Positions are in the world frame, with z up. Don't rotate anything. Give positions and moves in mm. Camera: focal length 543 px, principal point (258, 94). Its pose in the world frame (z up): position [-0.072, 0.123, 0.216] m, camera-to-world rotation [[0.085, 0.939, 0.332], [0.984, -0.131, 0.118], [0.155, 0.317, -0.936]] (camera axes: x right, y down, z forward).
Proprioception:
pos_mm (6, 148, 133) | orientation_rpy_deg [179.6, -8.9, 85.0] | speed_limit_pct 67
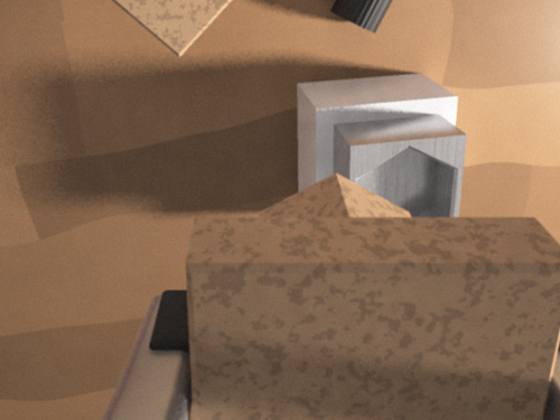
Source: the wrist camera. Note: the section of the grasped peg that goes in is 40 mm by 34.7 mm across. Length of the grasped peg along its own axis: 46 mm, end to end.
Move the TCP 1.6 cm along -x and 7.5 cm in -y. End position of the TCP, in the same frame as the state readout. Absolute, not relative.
(-10, 73, 133)

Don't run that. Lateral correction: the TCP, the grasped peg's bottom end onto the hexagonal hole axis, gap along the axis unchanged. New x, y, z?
(34, 191, 133)
